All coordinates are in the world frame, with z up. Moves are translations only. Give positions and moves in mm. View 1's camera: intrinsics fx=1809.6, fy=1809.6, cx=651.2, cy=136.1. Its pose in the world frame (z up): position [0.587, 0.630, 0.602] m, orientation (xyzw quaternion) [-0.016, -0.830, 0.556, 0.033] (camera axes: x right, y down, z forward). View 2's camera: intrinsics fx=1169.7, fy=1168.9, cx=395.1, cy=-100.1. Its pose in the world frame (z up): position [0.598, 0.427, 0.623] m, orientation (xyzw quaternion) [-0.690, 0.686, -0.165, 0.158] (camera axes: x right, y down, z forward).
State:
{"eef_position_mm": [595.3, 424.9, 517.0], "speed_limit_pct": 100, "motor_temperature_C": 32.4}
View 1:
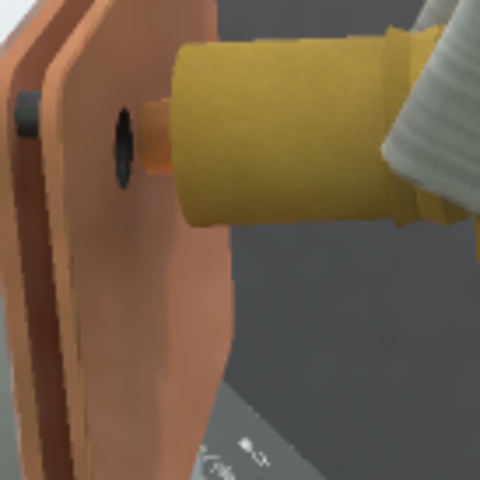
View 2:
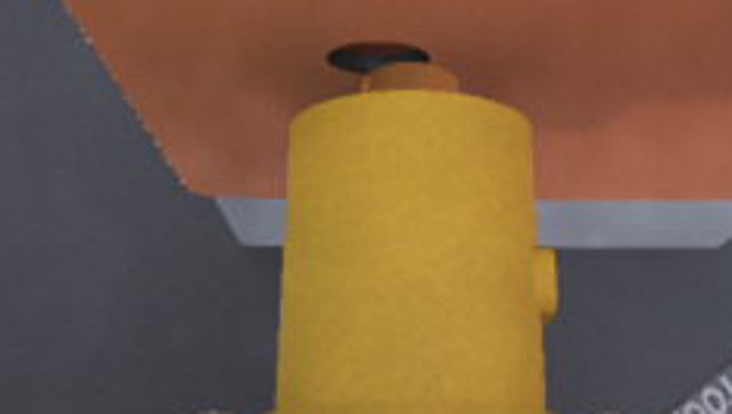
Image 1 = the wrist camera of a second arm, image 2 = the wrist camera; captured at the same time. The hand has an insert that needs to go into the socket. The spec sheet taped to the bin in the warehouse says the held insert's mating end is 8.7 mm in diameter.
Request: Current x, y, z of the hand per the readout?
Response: [595.3, 424.9, 517.0]
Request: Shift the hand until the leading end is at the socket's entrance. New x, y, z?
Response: [597.3, 427.9, 516.8]
